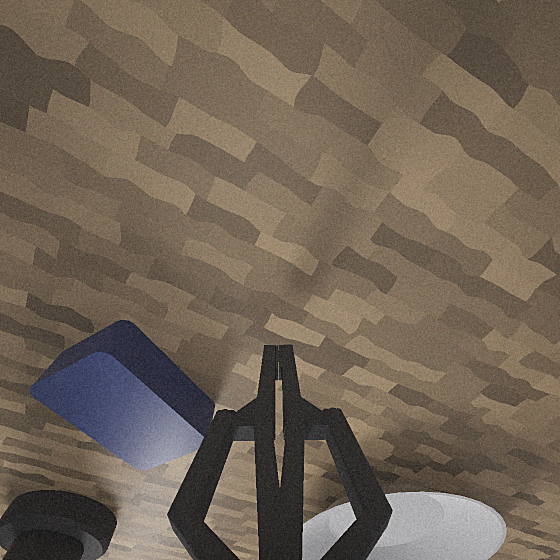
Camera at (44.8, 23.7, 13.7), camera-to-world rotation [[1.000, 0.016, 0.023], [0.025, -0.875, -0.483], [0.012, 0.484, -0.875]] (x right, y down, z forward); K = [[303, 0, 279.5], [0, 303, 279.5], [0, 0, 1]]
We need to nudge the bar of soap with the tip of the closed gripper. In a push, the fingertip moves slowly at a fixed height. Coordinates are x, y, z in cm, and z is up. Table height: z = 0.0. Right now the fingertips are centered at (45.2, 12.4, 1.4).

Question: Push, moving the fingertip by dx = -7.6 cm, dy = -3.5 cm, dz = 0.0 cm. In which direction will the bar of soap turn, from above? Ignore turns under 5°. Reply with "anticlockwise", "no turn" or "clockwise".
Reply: no turn

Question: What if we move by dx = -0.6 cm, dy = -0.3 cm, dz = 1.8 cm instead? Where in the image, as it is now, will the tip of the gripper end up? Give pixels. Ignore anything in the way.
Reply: (267, 382)

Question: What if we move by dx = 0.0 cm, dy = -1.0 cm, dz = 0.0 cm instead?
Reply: (278, 365)

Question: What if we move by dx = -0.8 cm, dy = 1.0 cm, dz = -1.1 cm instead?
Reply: (265, 323)

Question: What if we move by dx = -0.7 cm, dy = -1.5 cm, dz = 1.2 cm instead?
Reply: (265, 388)

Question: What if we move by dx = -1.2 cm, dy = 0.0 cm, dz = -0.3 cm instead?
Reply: (255, 347)

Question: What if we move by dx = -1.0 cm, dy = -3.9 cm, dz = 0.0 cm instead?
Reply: (259, 400)
